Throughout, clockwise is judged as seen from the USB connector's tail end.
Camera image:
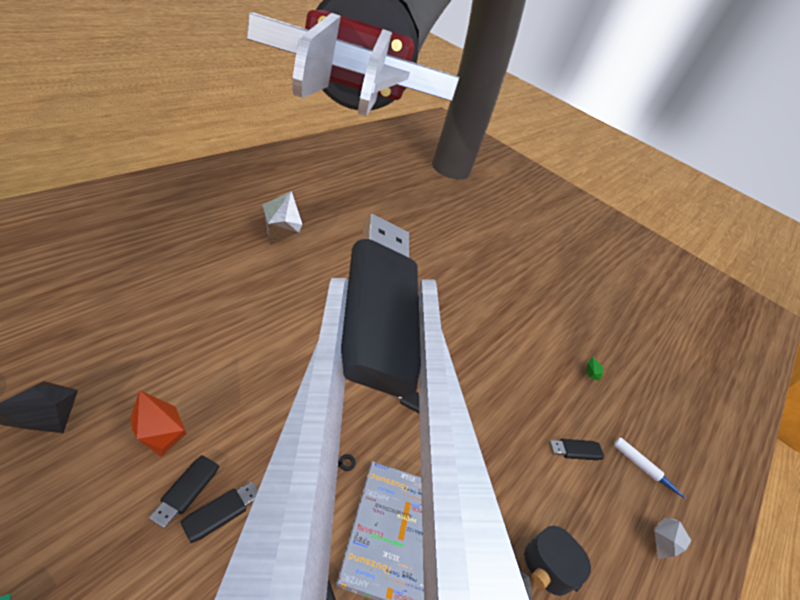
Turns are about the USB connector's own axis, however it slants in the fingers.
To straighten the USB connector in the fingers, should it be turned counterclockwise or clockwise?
counterclockwise
